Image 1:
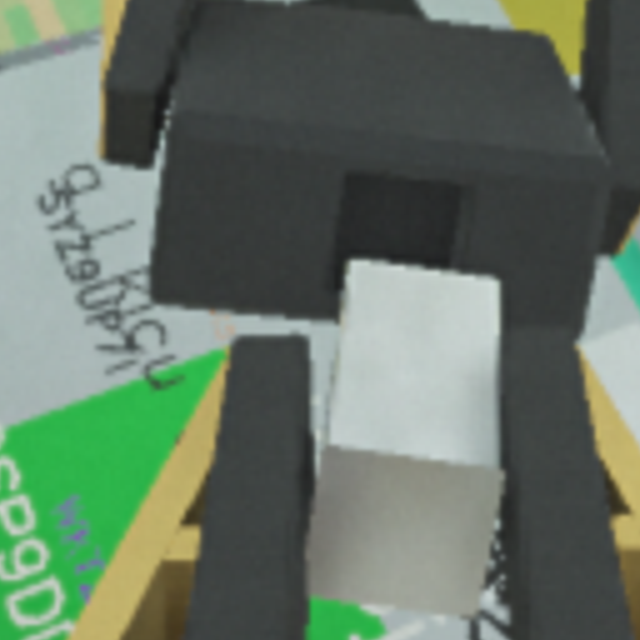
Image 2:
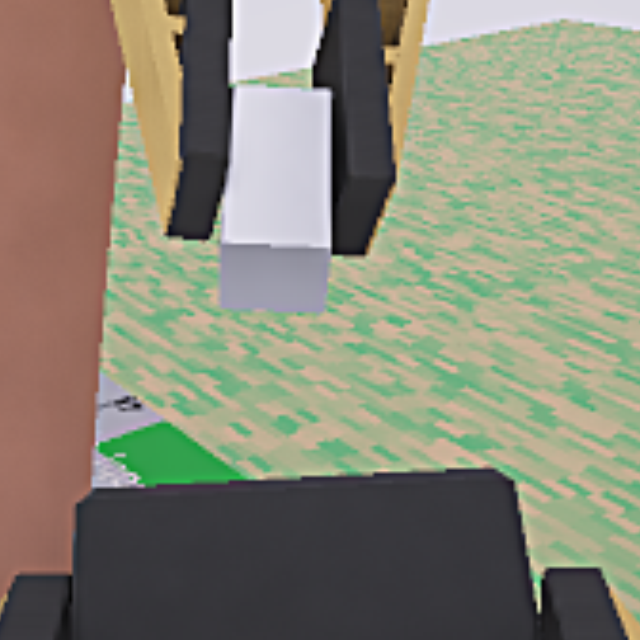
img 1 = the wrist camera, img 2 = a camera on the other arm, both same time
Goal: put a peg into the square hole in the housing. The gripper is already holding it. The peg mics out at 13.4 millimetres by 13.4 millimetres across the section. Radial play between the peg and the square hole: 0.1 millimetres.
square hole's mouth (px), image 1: (400, 241)
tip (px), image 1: (414, 335)
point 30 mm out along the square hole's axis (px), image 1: (421, 386)
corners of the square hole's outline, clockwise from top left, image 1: (345, 173), (474, 188), (454, 306), (327, 293)
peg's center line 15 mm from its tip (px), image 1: (407, 436)
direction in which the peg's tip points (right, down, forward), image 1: [0.02, -0.31, 0.95]
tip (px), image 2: (273, 279)
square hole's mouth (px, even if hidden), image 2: (277, 510)
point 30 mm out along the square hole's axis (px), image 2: (262, 287)
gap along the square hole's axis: 28.6 mm
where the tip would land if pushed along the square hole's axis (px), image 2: (289, 495)
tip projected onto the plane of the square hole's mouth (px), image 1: (394, 204)
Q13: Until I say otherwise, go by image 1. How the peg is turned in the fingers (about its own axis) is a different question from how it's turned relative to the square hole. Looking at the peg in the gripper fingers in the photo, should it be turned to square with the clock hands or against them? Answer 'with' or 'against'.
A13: against
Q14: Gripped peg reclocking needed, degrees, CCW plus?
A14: +9°
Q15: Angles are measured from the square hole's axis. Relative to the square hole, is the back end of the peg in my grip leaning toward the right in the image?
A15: No
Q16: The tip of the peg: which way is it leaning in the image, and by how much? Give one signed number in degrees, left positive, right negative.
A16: -7°
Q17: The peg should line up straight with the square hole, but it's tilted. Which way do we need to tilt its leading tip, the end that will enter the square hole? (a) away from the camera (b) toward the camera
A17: a
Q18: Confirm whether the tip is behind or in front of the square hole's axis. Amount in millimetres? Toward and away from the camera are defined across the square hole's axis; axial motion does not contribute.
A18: 4.2 mm in front
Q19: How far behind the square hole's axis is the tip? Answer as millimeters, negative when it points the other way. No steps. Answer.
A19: -4.2
